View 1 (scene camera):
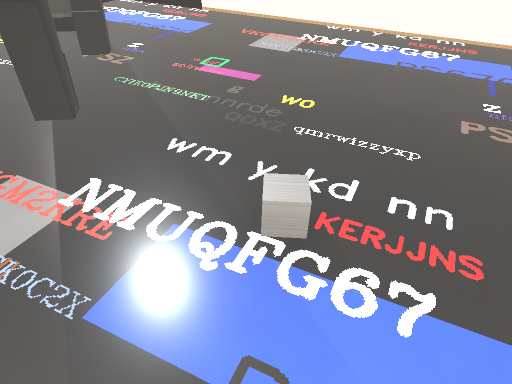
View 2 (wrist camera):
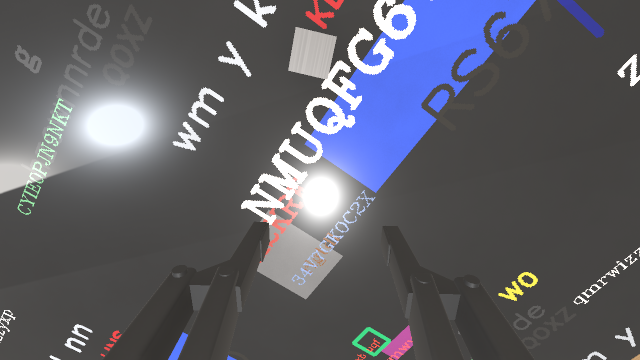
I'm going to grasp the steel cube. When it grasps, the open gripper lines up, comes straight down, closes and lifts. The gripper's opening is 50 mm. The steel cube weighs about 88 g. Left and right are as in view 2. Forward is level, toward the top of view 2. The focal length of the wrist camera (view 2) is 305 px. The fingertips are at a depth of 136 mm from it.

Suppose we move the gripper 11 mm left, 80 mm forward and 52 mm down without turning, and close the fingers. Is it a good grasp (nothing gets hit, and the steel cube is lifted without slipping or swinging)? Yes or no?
No
